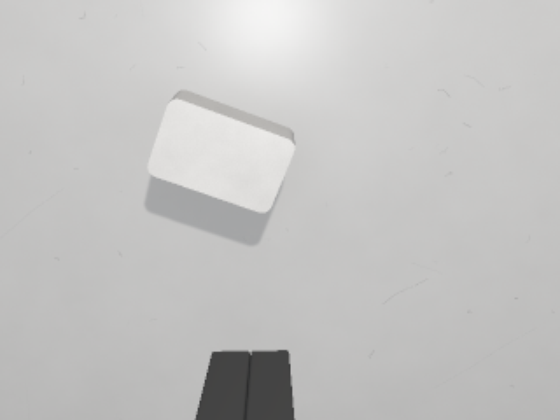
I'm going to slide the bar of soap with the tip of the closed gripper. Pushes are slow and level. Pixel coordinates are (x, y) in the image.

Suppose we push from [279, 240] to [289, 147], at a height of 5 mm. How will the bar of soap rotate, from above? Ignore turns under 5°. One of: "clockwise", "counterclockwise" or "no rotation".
counterclockwise
